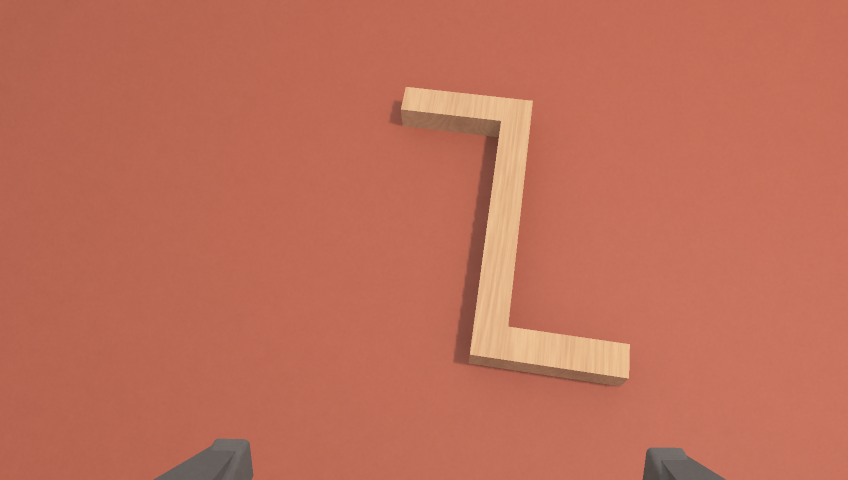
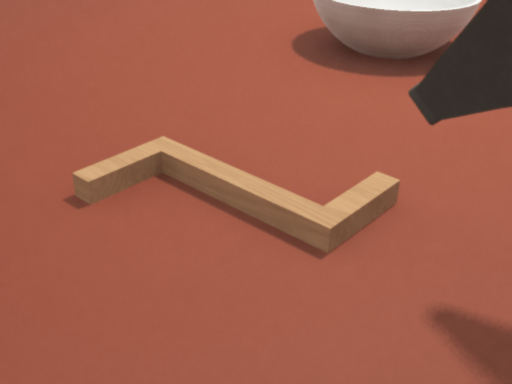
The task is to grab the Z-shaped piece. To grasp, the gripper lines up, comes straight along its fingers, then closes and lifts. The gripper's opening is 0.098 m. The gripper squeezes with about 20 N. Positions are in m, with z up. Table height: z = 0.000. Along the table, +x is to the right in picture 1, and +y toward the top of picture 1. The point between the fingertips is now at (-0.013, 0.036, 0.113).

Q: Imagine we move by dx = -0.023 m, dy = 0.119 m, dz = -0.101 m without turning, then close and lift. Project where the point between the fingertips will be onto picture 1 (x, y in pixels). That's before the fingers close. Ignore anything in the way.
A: (394, 223)

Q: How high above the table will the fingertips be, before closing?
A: 0.012 m

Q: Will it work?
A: No

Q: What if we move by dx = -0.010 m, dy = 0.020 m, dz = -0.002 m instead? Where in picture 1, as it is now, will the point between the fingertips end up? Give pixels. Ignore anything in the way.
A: (408, 383)

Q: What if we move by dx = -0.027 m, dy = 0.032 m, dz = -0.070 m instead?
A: (372, 394)
